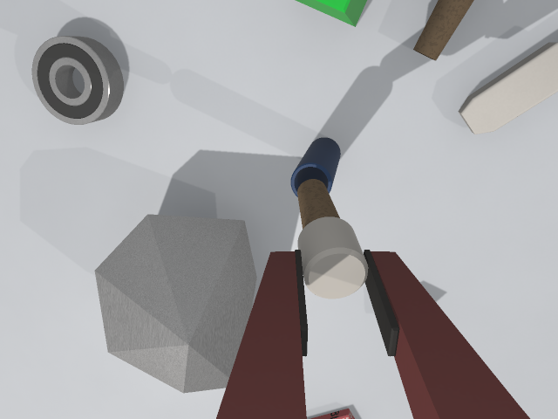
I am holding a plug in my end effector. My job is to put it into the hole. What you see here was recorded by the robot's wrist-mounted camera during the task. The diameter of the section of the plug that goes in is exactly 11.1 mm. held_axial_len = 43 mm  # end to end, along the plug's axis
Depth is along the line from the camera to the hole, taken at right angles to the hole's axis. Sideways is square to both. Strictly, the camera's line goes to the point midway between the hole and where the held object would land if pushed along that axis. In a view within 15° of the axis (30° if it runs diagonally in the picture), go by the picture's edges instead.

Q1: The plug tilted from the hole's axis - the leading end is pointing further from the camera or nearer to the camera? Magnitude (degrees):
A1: nearer, 4 deg
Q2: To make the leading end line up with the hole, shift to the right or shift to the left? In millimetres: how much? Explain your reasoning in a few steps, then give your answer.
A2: Leading end at (312, 192), hole at (311, 183)
Gap along the axis ≈ 9.4 mm
Pushed straight in, it lands at (315, 183)
Its miss has a component of 4.2 px to the right
Scale that way ≈ 2.93 px/mm
Offset = 4.2 / 2.93 = 1.4 mm
Final answer: left, 1.4 mm
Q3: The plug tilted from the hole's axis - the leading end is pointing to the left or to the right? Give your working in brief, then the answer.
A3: Leading end at (312, 192)
30 mm back along its center line: (327, 245)
If it were straight, that would be at (297, 228)
The difference has a component of 35.3 px to the right
At about 3.87 px/mm, that's 35.3 / 3.87 = 9.1 mm
Its rear end leans asin(9.1 / 30) = 18° that way, so its leading end points to the left
Final answer: left
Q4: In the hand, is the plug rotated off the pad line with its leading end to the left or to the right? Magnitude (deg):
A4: left, 4 deg
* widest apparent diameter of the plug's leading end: 29 px
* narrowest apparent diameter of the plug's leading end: 26 px
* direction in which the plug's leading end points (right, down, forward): [-0.07, -0.50, 0.86]
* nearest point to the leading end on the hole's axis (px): (307, 191)
